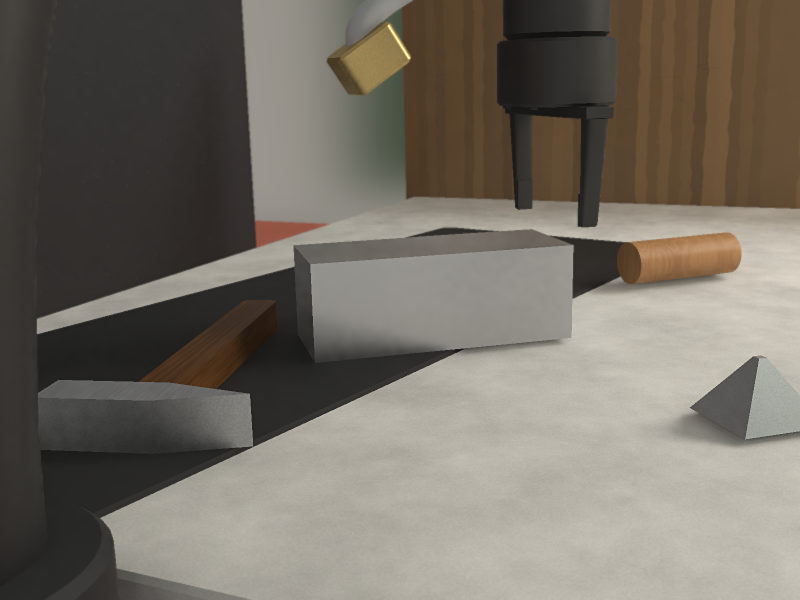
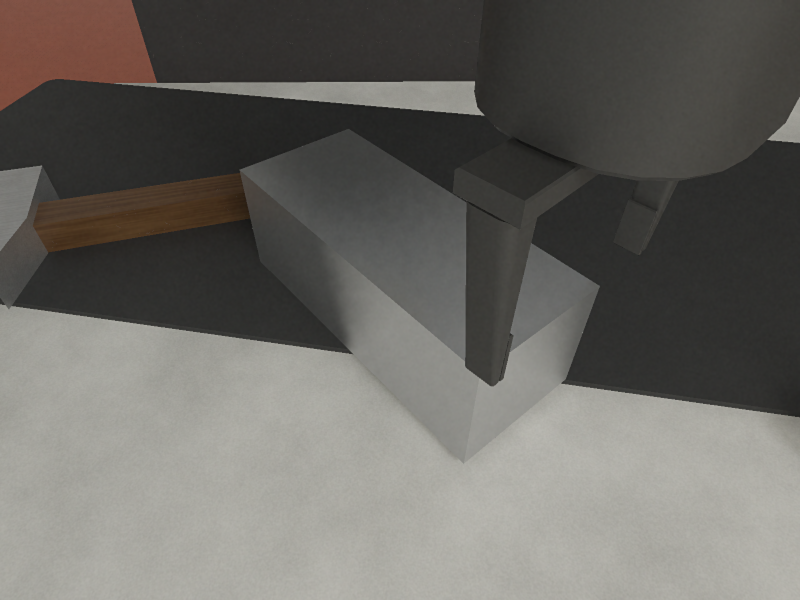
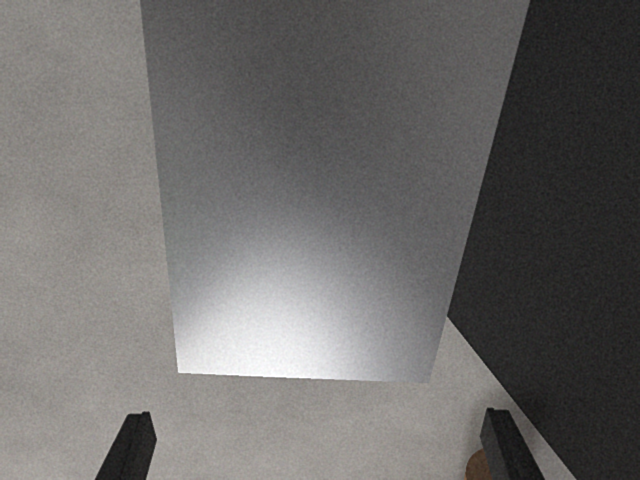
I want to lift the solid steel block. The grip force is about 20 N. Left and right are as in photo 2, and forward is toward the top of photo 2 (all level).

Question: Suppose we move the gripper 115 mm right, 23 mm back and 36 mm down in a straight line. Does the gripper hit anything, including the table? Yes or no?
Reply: No
